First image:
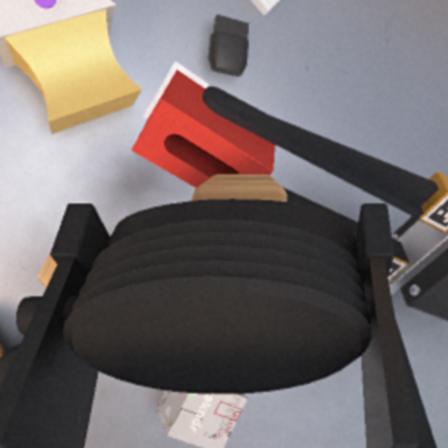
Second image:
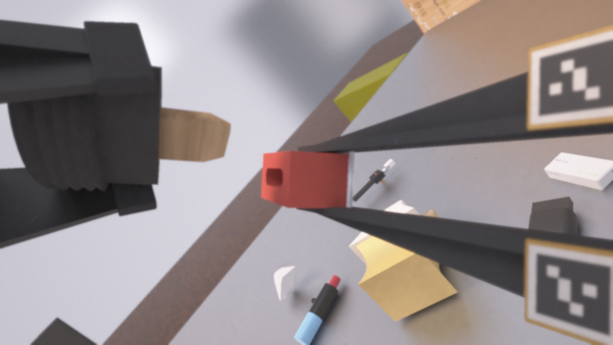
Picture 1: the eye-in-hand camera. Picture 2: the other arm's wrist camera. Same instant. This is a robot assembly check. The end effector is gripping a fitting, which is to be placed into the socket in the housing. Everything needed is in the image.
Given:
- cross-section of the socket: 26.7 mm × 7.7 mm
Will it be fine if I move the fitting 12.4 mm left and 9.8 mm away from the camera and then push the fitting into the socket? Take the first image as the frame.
No. Turn the fitting 37° clockwise, as seen from its tail end. Then make that move, and push it straight in.
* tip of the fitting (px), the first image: (242, 181)
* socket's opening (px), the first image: (203, 161)
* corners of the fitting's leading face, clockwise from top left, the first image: (210, 174), (272, 174), (273, 187), (212, 187)
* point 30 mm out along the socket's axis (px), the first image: (187, 216)
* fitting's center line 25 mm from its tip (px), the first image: (234, 234)
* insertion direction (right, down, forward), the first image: [0.00, -0.66, 0.75]
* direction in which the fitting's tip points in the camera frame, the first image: [-0.01, -0.65, 0.76]
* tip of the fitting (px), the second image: (227, 140)
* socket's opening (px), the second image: (273, 177)
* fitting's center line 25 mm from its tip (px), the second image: (155, 134)
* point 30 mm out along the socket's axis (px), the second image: (199, 174)
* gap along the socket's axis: 21.1 mm
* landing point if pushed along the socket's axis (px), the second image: (280, 144)
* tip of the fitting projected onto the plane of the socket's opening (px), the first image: (247, 145)
